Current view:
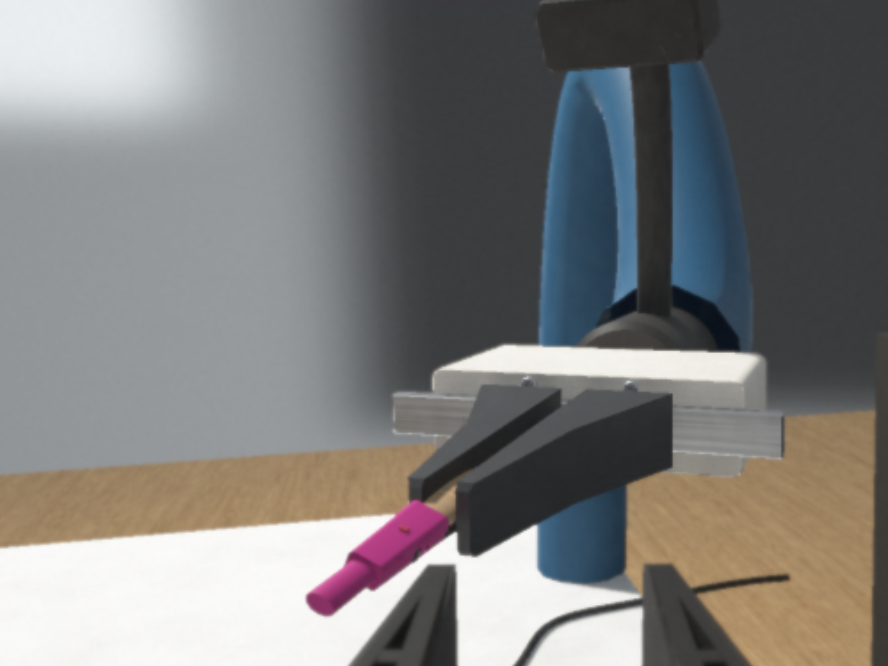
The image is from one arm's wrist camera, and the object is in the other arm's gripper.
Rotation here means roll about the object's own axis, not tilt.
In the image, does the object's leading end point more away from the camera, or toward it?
toward
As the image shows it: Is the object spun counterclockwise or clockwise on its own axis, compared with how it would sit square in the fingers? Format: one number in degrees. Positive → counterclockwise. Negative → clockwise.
-23.5
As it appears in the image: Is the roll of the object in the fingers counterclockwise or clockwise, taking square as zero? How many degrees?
23.5 degrees clockwise
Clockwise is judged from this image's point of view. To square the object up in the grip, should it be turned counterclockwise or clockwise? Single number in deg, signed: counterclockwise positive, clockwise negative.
23.5
